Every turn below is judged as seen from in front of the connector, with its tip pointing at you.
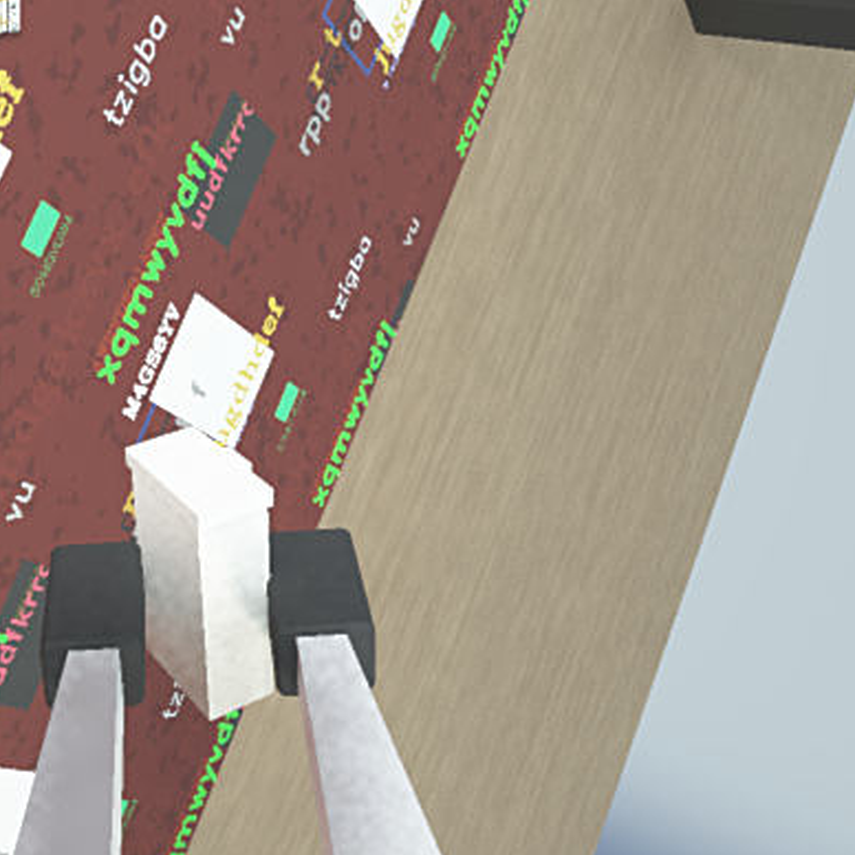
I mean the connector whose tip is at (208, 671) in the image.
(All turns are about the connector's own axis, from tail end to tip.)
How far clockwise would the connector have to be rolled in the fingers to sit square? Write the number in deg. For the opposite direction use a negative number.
-28
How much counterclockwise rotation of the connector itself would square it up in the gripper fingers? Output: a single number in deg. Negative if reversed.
28
